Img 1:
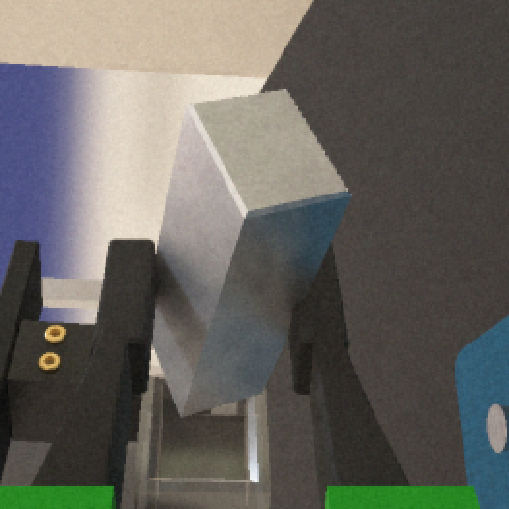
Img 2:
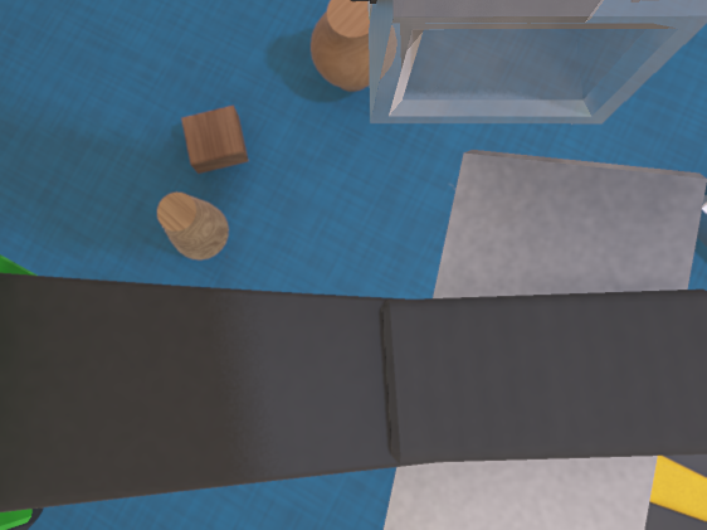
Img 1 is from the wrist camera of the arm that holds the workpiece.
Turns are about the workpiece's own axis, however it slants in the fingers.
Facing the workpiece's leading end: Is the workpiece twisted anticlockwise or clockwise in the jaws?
Clockwise

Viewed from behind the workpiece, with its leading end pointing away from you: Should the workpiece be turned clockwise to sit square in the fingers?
Yes

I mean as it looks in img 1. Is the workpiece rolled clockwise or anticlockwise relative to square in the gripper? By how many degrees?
Anticlockwise, 22 degrees

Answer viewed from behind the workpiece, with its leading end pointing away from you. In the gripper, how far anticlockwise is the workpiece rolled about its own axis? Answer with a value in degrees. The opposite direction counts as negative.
22
